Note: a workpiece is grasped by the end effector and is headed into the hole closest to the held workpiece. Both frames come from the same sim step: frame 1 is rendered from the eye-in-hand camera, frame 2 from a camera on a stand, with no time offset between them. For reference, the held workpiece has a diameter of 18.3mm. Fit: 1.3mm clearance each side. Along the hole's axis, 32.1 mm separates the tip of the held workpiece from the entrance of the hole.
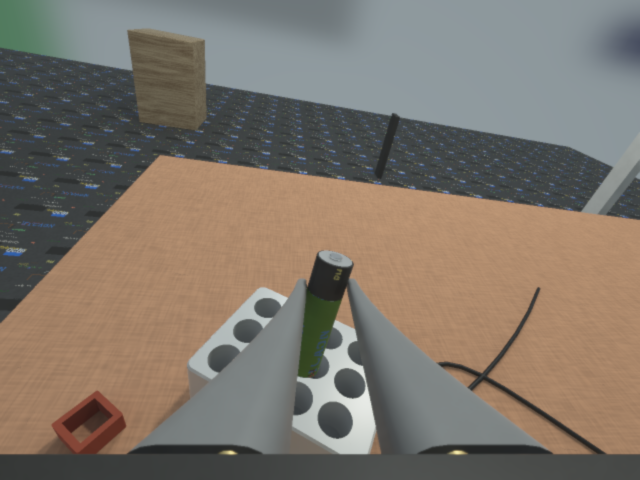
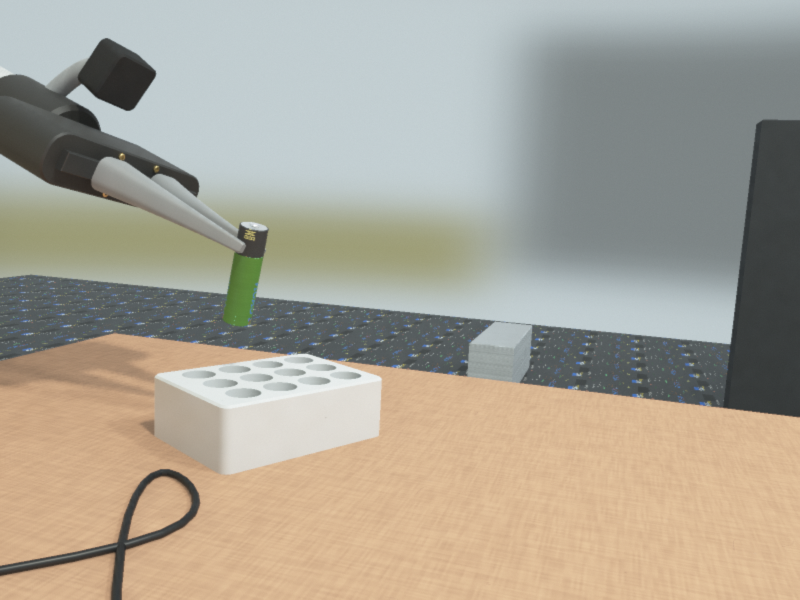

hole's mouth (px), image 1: (295, 397)
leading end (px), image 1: (301, 365)
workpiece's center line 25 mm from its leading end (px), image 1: (313, 327)
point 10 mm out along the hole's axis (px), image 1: (298, 388)
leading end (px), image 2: (236, 320)
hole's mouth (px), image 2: (234, 369)
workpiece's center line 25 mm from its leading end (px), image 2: (243, 285)
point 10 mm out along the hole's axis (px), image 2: (235, 354)
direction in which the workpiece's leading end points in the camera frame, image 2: [-0.24, 0.92, 0.31]
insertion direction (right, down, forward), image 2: [-0.05, 0.99, 0.14]
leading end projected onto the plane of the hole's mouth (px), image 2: (235, 368)
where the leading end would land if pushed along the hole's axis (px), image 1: (294, 397)
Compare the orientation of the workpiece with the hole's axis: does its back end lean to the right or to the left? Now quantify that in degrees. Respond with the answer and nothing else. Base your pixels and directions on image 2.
8.5 degrees right
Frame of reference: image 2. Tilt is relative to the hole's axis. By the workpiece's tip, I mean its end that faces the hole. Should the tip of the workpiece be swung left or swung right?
It should be swung right.
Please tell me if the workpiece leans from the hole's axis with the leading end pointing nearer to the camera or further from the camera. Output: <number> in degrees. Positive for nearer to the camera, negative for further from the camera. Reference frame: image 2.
-12.7
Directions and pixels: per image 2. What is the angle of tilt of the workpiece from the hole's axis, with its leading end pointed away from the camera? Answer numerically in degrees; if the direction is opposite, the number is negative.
12.7
